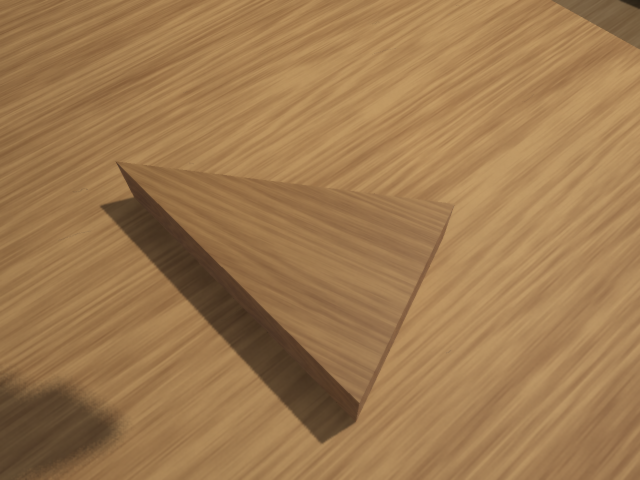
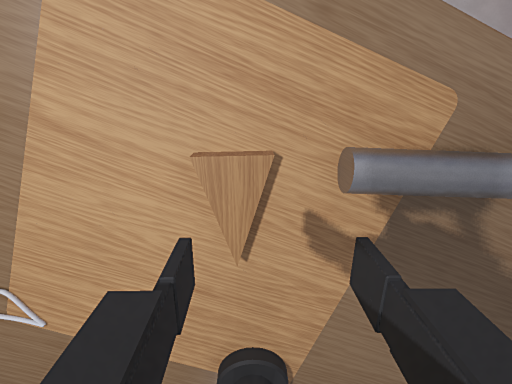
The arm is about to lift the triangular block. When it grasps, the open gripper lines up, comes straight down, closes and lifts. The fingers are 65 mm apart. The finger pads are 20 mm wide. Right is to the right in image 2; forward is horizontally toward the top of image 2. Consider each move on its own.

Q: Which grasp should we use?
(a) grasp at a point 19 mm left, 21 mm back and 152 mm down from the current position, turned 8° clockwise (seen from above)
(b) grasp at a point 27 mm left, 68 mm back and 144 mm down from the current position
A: (b)
